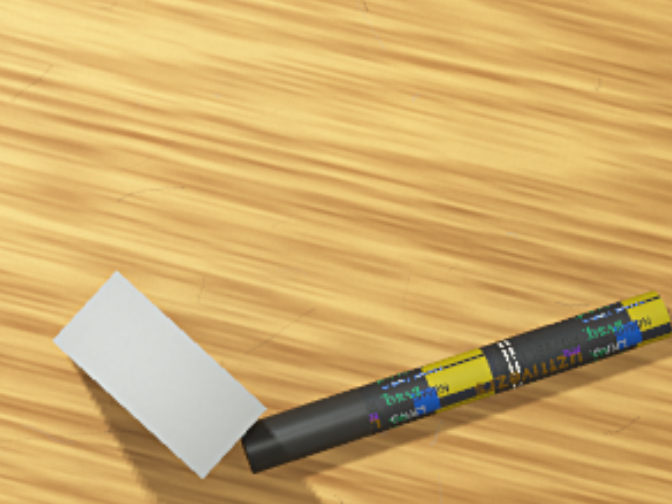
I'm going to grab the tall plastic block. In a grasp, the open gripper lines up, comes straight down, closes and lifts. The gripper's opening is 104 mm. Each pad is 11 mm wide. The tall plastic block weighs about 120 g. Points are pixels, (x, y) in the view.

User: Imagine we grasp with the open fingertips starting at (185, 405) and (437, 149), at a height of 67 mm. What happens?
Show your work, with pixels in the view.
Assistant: Way in: a finger hits the tall plastic block at (203, 425).
Answer: A finger hits the tall plastic block on the way in.
